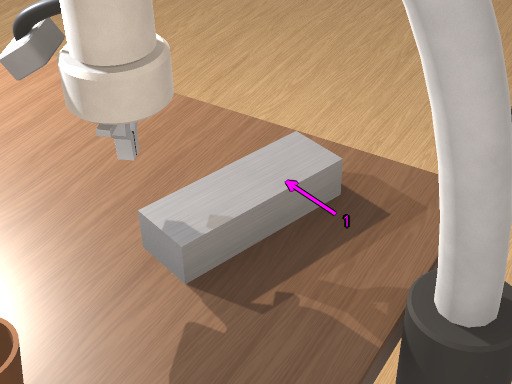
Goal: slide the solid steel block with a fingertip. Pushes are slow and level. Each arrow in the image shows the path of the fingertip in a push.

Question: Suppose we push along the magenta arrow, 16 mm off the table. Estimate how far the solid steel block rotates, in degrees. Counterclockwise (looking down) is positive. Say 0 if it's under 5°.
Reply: 23
